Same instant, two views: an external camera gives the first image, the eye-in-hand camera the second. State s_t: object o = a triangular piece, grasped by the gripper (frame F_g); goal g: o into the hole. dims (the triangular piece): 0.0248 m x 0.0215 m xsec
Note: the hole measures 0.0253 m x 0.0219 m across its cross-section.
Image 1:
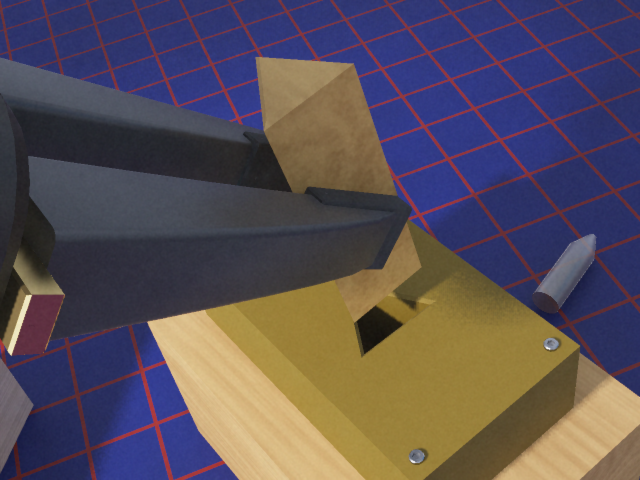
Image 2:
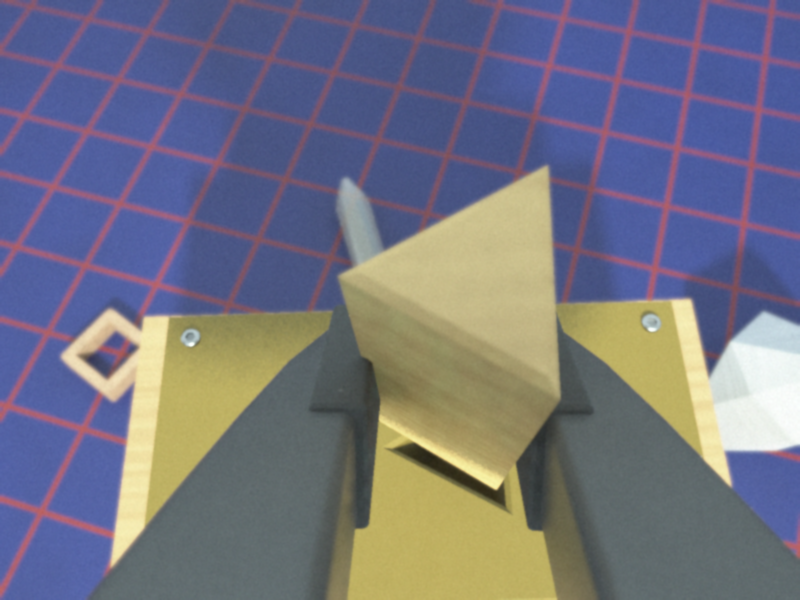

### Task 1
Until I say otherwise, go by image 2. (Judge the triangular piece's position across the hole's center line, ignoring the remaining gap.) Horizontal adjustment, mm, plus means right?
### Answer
2 mm
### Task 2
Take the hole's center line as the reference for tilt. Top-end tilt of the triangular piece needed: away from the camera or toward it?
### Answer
The top end needs tilting 9° away from the camera.
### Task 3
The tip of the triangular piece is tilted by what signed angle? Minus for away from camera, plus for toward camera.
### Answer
-9°
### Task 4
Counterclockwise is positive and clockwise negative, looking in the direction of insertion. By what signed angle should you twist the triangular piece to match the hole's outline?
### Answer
+2°
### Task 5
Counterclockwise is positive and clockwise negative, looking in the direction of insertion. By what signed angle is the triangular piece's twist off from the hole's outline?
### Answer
-2°
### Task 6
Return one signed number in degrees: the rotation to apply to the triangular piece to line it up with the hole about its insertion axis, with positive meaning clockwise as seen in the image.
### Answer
-2
